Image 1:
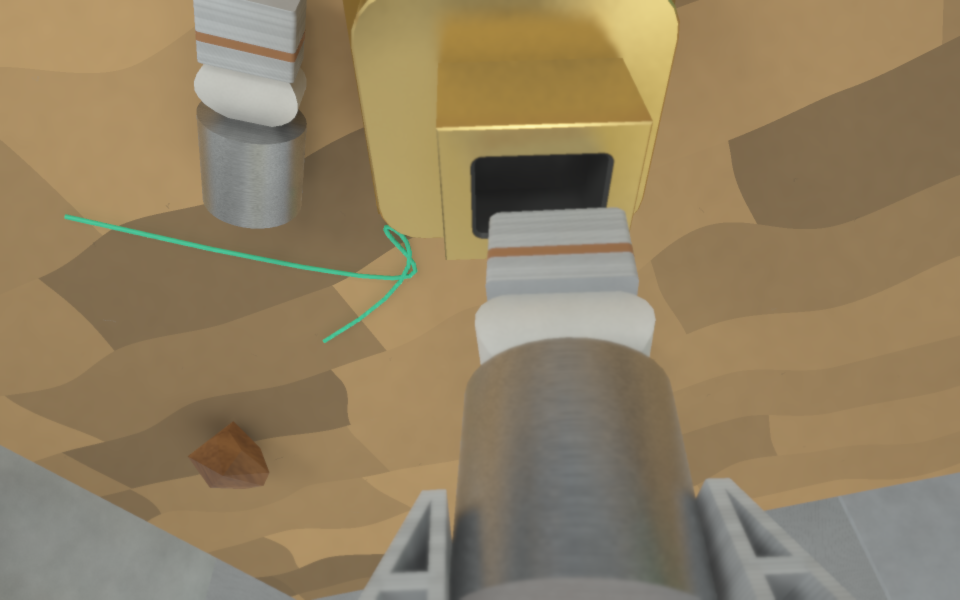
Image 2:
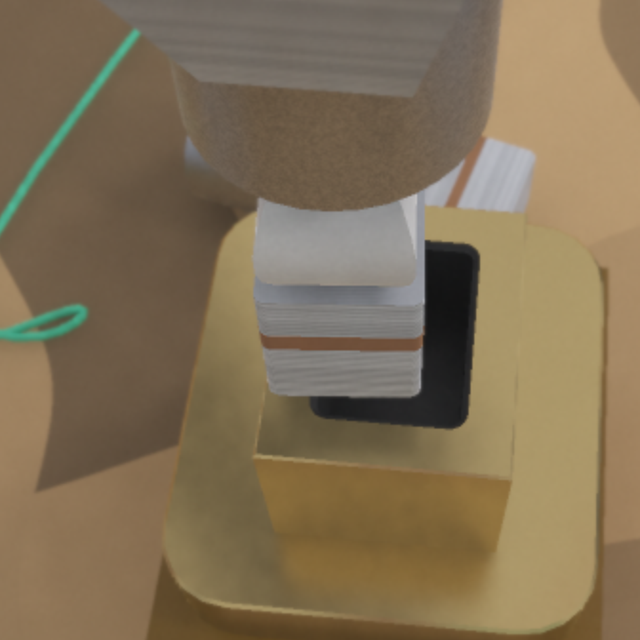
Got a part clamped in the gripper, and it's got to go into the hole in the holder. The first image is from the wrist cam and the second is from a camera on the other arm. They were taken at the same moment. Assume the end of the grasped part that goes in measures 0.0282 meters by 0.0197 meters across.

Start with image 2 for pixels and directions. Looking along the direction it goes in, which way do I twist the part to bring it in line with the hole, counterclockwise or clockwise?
Twist it 5° clockwise.

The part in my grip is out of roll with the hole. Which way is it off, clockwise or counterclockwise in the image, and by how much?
Counterclockwise, by 5°.

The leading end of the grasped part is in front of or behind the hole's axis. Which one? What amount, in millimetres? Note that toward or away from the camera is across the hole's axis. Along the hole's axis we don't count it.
2.2 mm in front

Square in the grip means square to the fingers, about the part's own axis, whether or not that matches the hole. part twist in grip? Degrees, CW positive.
-5°

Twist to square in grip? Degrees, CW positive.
+5°

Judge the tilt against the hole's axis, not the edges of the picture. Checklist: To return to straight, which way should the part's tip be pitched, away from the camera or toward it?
The tip should be pitched 5° away from the camera.

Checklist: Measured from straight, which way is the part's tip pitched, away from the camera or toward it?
The tip is pitched 5° toward the camera.

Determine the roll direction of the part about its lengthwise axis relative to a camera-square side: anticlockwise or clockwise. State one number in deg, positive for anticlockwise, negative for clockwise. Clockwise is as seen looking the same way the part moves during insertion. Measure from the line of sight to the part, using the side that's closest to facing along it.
-5

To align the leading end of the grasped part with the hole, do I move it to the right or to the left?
Right

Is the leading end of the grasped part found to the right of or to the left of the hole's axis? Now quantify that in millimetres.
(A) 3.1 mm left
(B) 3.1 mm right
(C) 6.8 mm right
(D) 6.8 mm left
D
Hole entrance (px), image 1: x=539, y=198
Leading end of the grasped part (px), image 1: x=556, y=244
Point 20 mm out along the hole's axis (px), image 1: x=550, y=257
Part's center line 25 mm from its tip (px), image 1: x=562, y=328
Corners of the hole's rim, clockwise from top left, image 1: x=474, y=160, x=610, y=156, x=598, y=231, x=476, y=235
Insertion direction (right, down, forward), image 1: [-0.04, -0.71, 0.70]
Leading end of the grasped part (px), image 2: x=348, y=312
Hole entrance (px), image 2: x=397, y=327
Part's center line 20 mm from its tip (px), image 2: x=343, y=217
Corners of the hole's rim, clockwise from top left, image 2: x=339, y=238, x=474, y=249, x=460, y=423, x=314, y=411
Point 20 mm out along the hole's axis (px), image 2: x=397, y=250
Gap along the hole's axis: 8.6 mm
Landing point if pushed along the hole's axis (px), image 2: x=351, y=343
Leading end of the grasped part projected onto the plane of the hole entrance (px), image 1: x=552, y=220
